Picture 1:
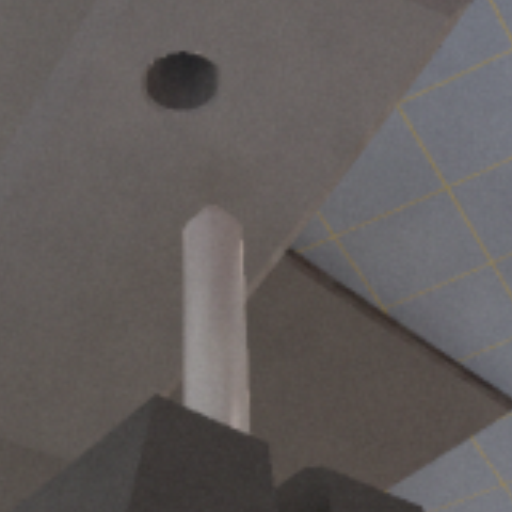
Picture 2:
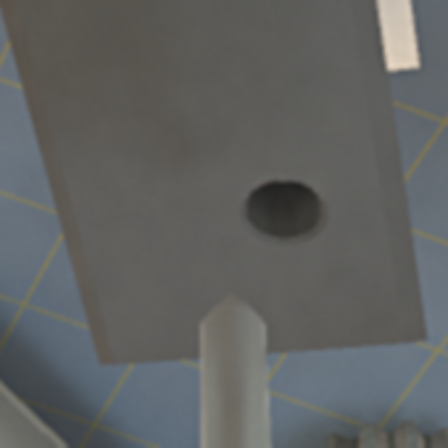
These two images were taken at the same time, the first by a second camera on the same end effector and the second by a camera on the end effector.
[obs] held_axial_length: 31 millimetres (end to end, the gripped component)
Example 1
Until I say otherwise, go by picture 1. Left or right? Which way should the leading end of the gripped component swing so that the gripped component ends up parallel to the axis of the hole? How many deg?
left, 1 degree

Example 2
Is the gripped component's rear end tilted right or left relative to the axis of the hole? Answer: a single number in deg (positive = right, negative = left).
-1

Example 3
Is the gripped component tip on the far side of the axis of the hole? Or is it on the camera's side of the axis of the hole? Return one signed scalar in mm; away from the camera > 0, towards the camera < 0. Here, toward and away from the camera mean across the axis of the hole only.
3.9

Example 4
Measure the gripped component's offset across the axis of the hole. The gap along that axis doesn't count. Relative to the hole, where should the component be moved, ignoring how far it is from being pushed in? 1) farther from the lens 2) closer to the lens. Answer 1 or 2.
2
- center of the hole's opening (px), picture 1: (182, 84)
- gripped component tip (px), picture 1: (212, 209)
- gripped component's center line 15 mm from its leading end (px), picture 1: (215, 365)
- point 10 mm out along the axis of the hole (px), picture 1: (184, 169)
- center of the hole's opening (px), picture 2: (283, 213)
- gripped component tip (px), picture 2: (232, 300)
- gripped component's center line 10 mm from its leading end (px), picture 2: (235, 425)
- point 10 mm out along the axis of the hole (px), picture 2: (291, 321)
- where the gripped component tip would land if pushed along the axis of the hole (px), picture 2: (229, 192)
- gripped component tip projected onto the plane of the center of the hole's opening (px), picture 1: (208, 123)

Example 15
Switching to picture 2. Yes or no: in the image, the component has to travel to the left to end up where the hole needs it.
No

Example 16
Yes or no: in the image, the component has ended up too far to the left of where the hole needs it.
Yes
